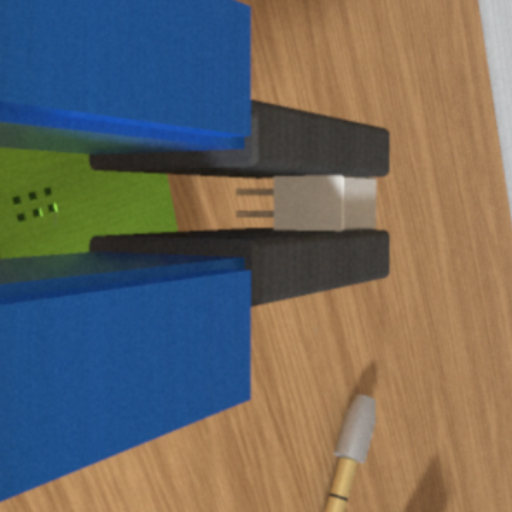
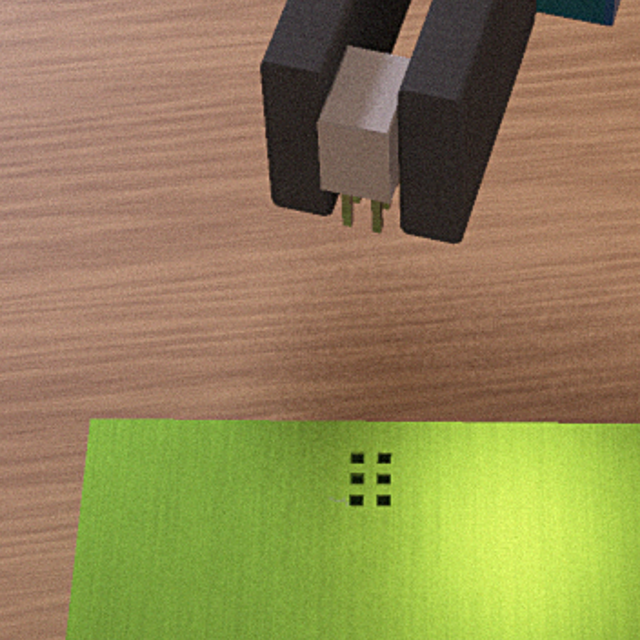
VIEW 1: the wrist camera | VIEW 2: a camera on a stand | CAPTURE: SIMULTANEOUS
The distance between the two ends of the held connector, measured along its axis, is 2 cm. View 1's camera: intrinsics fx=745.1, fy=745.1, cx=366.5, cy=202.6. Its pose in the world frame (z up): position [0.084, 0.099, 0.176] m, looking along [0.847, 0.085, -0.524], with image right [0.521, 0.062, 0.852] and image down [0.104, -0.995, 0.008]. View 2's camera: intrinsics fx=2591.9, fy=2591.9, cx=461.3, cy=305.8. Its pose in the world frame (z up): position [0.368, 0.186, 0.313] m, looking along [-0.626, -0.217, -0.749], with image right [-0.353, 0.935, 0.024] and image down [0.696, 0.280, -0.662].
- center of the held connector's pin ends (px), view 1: [251, 203]
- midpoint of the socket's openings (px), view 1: [35, 204]
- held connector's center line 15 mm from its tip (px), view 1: [332, 203]
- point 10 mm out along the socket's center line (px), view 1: [67, 205]
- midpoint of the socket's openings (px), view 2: [370, 478]
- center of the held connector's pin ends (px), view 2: [371, 202]
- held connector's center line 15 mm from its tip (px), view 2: [368, 118]
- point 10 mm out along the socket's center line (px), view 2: [370, 431]
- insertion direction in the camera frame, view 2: [-0.02, 0.66, 0.75]
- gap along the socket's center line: 54 mm
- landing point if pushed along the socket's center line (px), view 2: [372, 489]
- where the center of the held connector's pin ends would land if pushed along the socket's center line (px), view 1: [42, 200]

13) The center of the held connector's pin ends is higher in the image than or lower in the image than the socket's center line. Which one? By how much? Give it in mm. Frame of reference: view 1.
higher, 1 mm

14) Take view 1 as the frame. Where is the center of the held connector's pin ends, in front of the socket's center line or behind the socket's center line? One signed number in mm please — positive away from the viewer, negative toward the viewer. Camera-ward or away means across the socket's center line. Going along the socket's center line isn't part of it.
2

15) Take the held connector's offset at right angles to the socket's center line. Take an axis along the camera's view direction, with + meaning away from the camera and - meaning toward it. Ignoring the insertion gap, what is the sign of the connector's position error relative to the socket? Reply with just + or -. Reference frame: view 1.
+

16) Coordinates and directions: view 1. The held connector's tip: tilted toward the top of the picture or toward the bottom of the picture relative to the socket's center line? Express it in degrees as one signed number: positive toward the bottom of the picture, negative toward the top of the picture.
1

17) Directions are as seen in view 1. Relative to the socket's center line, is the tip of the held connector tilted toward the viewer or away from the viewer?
toward

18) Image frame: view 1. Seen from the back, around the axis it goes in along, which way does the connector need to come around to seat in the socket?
Counterclockwise

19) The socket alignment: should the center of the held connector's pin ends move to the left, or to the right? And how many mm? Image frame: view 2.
0 mm
